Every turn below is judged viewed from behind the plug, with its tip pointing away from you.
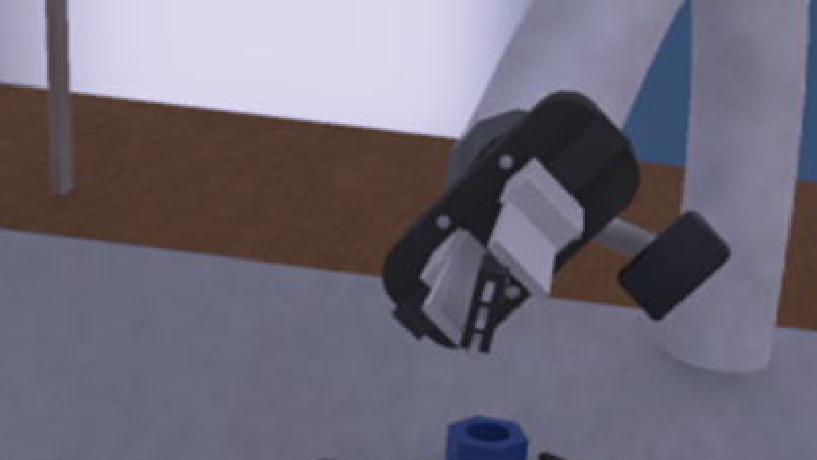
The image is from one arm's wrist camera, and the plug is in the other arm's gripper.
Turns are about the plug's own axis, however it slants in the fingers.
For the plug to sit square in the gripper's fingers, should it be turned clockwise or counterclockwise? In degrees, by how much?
32° counterclockwise
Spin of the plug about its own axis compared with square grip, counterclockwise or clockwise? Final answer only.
clockwise
